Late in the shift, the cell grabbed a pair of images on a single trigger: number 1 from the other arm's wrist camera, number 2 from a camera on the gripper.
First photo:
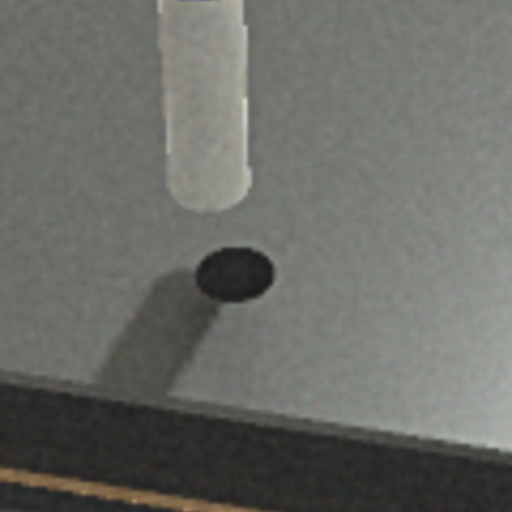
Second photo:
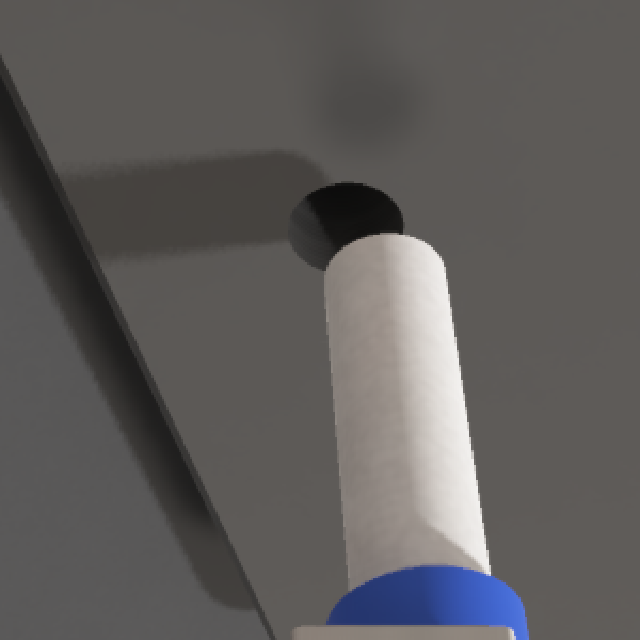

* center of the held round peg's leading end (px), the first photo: (209,193)
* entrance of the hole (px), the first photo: (235,274)
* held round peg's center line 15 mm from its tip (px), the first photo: (204,76)
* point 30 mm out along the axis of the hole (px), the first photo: (220,40)
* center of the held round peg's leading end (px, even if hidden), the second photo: (383,268)
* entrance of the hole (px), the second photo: (345,229)
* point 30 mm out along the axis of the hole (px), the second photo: (375,569)
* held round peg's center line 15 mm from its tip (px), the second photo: (403,442)
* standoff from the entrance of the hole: 8.1 mm
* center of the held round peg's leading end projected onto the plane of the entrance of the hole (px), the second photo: (374,188)
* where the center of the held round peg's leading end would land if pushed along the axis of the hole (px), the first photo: (213,251)

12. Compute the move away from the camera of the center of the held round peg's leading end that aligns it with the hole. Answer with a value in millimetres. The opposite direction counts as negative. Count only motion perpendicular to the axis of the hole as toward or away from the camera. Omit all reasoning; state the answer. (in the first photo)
-3.5

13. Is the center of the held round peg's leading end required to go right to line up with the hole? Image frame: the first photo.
yes

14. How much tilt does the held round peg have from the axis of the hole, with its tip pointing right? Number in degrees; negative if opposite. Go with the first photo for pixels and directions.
-1
